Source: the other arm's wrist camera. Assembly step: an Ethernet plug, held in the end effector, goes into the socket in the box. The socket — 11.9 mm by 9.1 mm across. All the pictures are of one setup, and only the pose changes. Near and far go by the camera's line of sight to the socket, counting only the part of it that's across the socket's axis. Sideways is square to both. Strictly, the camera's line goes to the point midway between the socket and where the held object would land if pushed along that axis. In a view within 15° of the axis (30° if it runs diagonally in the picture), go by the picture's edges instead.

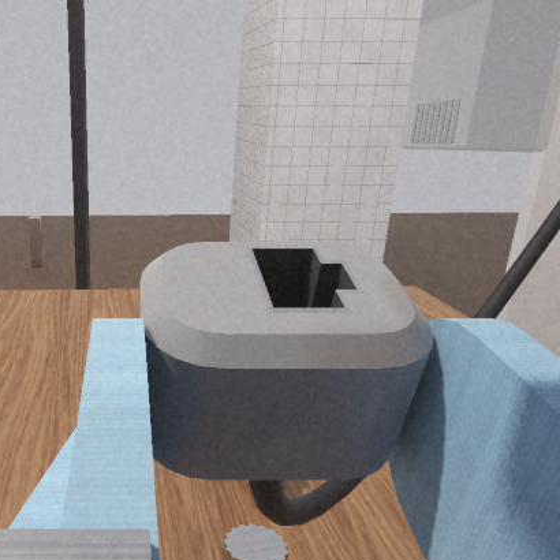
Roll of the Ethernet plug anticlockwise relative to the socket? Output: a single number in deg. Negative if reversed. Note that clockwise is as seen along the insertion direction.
0

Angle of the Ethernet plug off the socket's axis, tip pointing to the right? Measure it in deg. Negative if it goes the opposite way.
6

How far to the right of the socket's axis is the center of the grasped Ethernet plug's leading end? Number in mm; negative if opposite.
12

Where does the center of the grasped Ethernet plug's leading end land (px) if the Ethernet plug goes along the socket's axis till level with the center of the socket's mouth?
[421, 280]

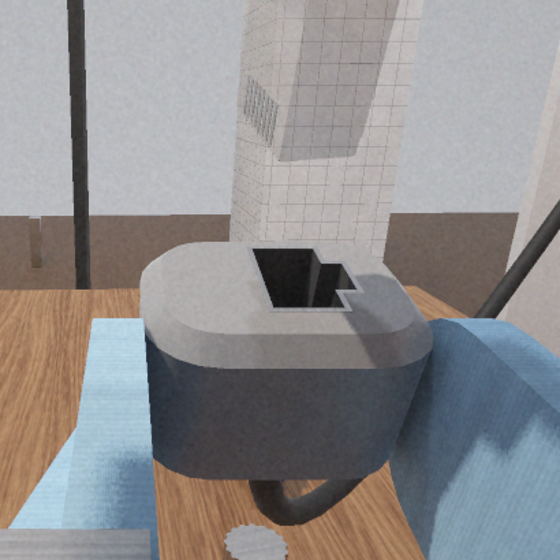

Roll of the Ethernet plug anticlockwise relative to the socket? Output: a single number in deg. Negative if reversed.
9

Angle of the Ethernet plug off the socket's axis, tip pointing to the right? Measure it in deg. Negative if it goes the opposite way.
-2

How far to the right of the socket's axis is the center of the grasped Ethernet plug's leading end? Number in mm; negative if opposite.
-3

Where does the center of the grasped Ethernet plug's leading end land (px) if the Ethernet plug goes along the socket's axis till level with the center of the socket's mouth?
[266, 277]
